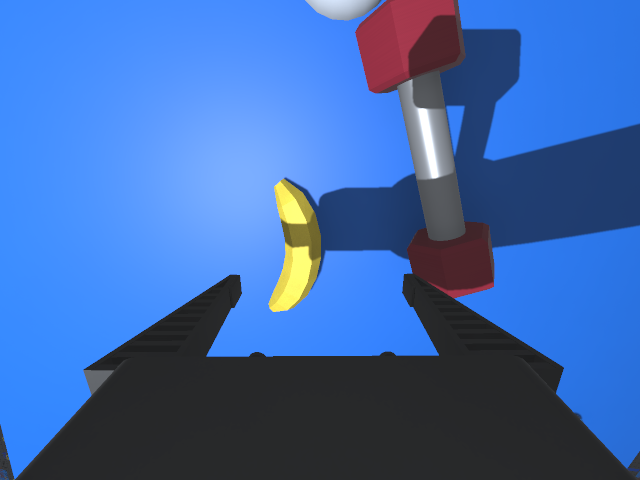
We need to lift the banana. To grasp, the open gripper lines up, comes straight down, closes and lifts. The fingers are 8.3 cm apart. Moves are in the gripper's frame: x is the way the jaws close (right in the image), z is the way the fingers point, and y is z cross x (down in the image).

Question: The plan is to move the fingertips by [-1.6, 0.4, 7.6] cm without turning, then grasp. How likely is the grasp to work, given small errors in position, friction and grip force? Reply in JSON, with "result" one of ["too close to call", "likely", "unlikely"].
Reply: {"result": "likely"}

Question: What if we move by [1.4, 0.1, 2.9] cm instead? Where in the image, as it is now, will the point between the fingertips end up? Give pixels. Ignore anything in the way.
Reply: [344, 262]

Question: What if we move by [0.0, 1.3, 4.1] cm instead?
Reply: [321, 273]
